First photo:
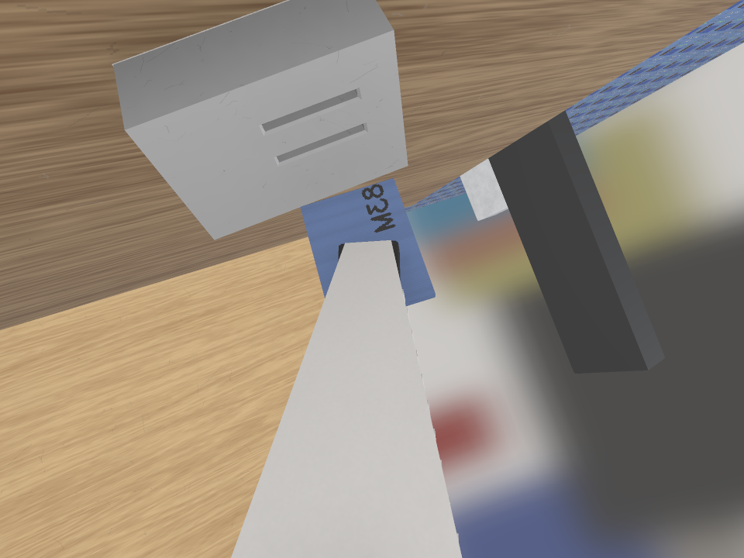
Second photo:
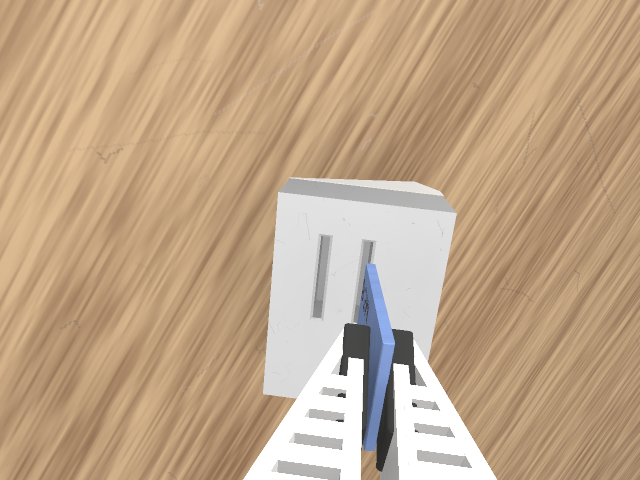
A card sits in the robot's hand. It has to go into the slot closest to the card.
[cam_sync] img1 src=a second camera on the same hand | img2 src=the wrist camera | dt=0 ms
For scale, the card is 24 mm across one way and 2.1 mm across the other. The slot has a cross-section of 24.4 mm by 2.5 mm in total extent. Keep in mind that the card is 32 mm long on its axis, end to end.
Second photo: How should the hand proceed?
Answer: Swing the card's back end 4 deg left and 5 deg to the near side, pivoting on its leading end. Move the card 1.1 mm to the far side. Then slide it straight in.
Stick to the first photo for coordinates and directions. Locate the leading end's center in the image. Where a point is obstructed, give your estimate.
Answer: x=347, y=194
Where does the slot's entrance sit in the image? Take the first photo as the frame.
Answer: x=321, y=144
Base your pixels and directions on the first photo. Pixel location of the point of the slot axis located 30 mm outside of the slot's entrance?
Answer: x=359, y=233
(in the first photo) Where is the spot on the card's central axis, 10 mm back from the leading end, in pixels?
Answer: x=358, y=228
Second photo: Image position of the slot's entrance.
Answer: x=363, y=284
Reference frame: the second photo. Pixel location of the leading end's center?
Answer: x=363, y=308
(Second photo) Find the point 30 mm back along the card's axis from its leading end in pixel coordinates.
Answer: x=377, y=392
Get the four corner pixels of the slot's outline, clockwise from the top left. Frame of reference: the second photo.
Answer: x=364, y=241, x=373, y=243, x=361, y=324, x=353, y=323
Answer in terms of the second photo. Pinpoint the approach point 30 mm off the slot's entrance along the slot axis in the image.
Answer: x=363, y=336
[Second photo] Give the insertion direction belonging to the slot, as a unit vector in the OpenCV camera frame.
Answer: [0.08, -0.30, 0.95]
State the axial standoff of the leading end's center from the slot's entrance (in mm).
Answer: 17.9 mm
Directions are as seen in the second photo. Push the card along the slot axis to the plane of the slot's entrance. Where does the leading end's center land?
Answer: x=363, y=280
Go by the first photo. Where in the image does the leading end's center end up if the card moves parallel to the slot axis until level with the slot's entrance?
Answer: x=325, y=143
